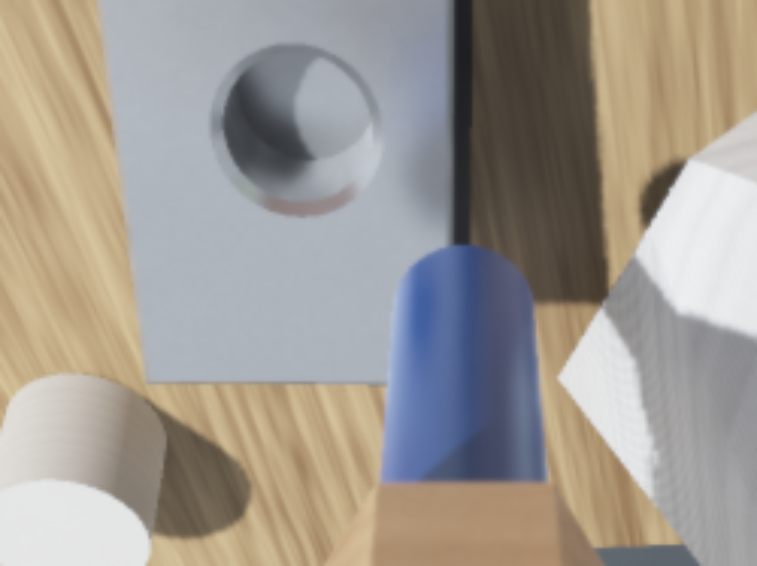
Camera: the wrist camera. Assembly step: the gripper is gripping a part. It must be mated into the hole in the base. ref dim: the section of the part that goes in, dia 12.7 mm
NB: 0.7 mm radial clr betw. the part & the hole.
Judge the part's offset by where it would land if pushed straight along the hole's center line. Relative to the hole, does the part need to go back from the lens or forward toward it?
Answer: Forward toward the lens, 8 mm.
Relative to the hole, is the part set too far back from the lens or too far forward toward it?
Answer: Too far back from the lens, 8 mm.
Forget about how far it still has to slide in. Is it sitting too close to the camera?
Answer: No
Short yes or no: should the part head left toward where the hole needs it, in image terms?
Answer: Yes
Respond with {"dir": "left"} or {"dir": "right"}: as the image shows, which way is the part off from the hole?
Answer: {"dir": "right"}
